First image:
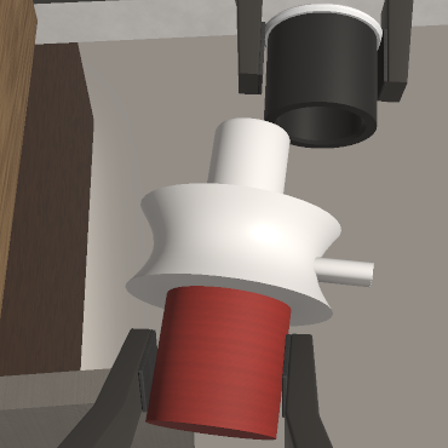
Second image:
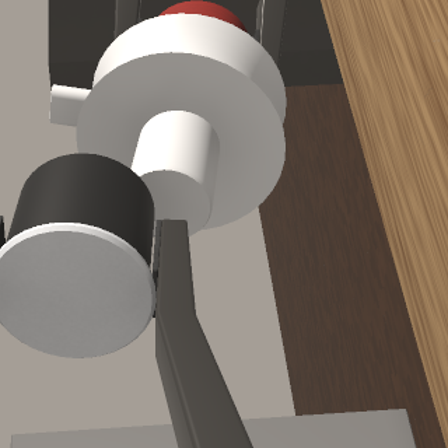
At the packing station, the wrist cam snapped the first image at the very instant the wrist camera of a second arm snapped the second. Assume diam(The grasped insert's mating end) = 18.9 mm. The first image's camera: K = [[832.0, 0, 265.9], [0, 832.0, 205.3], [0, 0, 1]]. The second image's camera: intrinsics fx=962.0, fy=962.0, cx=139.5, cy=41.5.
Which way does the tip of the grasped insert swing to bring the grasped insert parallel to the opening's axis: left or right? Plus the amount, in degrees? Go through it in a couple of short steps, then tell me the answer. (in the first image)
Tip at (253,133)
50 mm back along its center line: (225,330)
If it were straight, that would be at (242,332)
The difference has a component of 17.3 px left
At about 4.33 px/mm, that's 17.3 / 4.33 = 4.0 mm
Its tail end leans asin(4.0 / 50) = 5° that way, so its tip points right
Final answer: 5° left
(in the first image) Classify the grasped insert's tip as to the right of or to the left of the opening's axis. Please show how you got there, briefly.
Tip at (253,133), opening at (320,126)
Gap along the axis ≈ 2.9 mm
Pushed straight in, it lands at (253,123)
Its miss has a component of 66.5 px left
Scale that way ≈ 3.98 px/mm
Offset = 66.5 / 3.98 = 16.7 mm
Final answer: left
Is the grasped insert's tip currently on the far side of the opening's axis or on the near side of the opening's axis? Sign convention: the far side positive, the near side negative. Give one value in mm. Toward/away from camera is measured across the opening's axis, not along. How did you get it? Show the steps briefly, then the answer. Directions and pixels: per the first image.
The first image: tip at (253,133), opening at (320,126)
The second image: tip at (167,205), opening at (86,210)
Let g be the gap along the axis, d the offset away from the first image's camera, and s the offset to the right in the first image
s ≈ -16.7 mm
In the first image it looks 2.1 mm out along the axis: 0.91 g + 0.41 d + 0.02 s = 2.1
In the second image it looks 4.1 mm out along the axis: 0.6 g - 0.79 d - 0.12 s = 4.1
Solving: g = 2.9 mm, d = -0.5 mm
Final answer: -0.5
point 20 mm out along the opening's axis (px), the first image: (318,201)
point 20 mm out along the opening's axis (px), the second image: (96,157)
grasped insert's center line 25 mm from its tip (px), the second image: (180,141)
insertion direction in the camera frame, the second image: [-0.06, 0.44, -0.89]
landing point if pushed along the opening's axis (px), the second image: (167,213)
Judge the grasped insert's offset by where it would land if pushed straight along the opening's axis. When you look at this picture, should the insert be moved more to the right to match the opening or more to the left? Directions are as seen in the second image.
left
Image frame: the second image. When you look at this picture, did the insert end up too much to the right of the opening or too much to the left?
right
